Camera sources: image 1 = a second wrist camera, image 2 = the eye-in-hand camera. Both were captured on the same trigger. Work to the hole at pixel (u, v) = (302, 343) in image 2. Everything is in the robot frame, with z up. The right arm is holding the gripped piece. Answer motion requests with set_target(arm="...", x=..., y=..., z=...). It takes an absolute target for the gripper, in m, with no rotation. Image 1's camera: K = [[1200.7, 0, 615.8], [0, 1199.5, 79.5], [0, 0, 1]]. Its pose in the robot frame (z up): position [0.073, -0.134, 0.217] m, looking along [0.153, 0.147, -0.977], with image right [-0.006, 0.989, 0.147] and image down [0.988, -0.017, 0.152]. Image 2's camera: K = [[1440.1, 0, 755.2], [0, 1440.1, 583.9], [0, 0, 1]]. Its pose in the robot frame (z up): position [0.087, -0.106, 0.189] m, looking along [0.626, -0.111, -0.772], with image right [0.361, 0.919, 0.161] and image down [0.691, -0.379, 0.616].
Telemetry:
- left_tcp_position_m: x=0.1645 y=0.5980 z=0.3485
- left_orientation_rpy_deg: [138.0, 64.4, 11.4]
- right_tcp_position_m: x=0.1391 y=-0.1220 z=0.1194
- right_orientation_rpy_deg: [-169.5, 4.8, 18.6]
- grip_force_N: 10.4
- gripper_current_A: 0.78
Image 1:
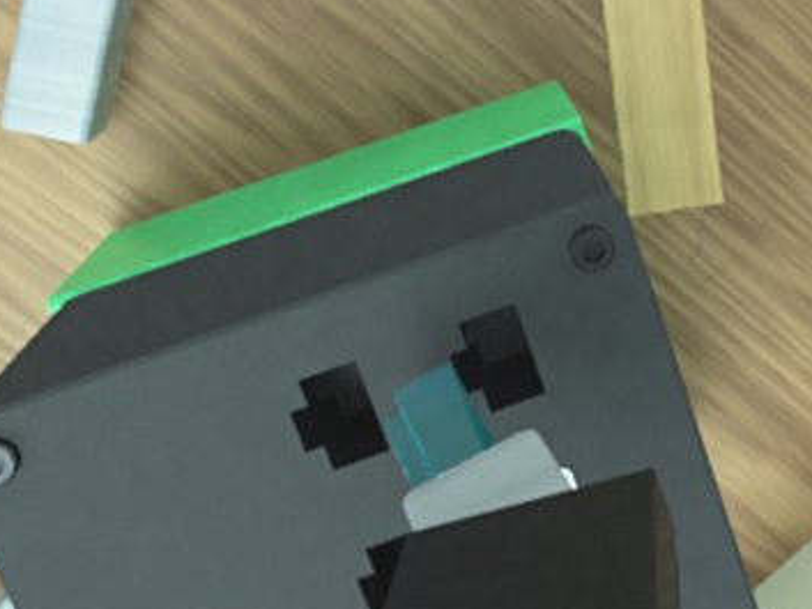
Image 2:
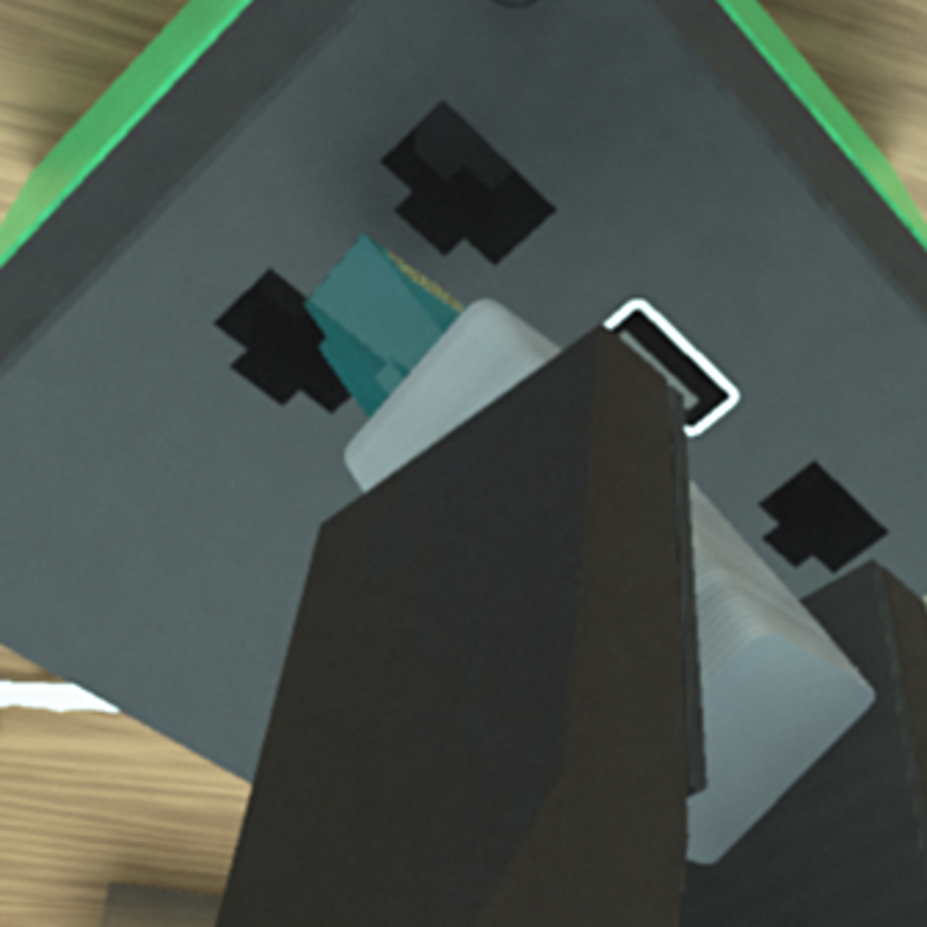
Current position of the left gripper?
x=0.1645 y=0.5980 z=0.3485
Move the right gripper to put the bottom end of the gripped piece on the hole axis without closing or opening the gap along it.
set_target(arm="right", x=0.1428, y=-0.1325, z=0.1194)
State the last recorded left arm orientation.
[138.0, 64.4, 11.4]
